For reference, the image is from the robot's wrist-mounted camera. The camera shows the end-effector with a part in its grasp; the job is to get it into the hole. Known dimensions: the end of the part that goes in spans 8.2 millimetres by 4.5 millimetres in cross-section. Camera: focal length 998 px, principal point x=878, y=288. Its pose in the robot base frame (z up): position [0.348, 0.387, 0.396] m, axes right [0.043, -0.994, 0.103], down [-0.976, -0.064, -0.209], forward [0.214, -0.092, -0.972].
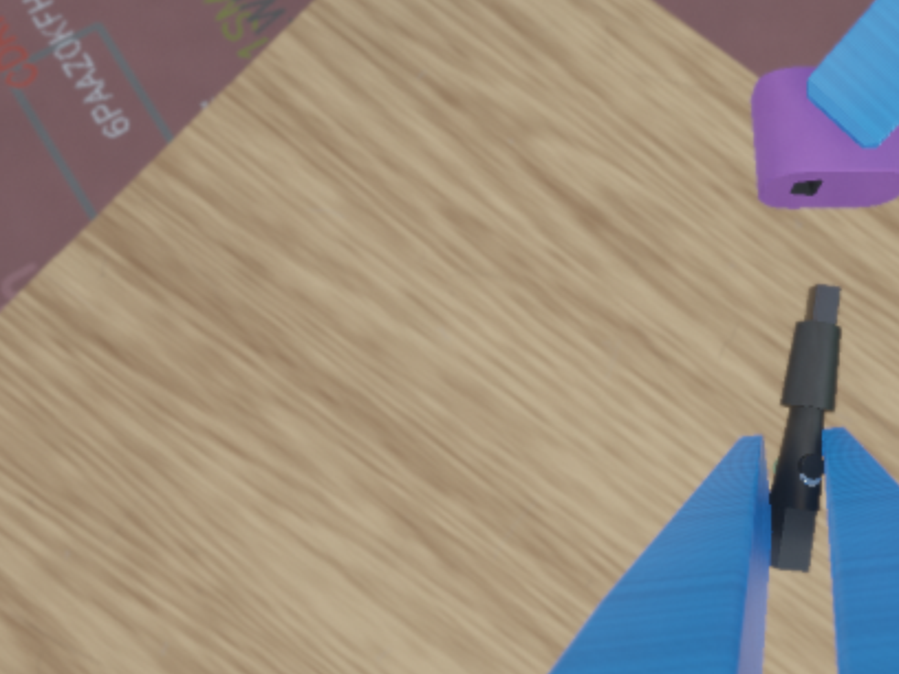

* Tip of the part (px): x=823, y=287
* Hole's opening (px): x=805, y=188
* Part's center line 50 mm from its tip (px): x=786, y=558
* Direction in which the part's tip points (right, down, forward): [0.12, -0.97, 0.20]
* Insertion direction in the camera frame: [-0.10, -0.97, 0.22]
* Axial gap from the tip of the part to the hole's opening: 20 mm
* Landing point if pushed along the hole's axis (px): x=814, y=188
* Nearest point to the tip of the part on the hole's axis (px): x=814, y=287
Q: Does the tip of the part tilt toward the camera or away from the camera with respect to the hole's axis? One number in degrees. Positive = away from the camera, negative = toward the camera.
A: -2
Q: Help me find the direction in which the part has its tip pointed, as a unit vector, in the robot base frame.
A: [1.00, -0.08, 0.02]
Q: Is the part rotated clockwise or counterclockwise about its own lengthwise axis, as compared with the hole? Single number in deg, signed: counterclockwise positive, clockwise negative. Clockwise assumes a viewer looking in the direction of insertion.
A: -8
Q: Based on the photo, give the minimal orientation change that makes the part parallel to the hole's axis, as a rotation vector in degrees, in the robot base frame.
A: [0, 3, 13]
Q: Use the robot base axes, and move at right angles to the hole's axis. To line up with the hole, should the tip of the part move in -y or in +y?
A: +y
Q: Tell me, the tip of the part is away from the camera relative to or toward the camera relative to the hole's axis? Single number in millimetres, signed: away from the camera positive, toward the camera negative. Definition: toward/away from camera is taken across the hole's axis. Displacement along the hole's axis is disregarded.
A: 1
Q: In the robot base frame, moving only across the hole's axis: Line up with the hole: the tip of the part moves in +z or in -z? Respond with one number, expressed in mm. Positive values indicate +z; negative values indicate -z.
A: 0
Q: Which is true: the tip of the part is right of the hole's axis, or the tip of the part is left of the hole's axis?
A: Right
